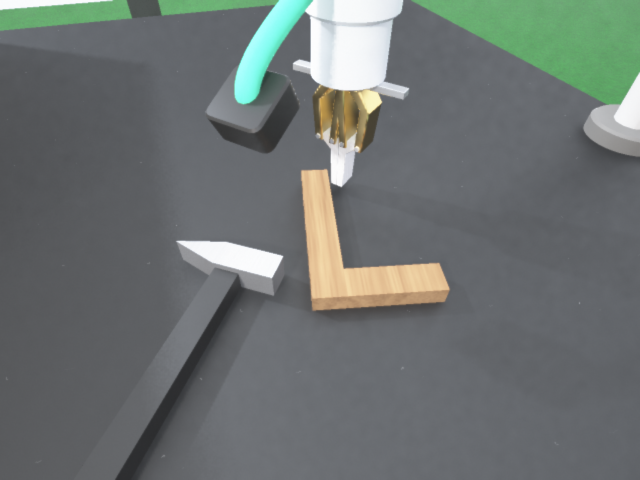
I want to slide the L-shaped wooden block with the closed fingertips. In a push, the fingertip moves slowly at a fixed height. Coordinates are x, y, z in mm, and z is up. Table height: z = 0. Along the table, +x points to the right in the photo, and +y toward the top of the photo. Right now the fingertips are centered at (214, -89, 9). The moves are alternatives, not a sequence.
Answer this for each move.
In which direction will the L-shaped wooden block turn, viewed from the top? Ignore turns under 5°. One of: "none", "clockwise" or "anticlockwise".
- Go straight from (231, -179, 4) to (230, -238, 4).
clockwise
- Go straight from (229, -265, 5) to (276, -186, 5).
anticlockwise
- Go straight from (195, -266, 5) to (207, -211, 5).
none
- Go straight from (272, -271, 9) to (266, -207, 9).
anticlockwise
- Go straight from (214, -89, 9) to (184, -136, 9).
anticlockwise
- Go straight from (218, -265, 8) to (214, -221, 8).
none
